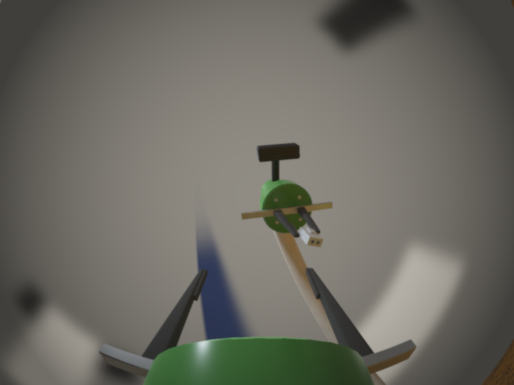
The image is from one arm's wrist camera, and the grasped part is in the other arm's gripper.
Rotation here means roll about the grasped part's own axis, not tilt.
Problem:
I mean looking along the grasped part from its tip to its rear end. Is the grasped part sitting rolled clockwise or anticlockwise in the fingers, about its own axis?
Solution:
clockwise

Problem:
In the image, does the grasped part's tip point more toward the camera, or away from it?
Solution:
toward
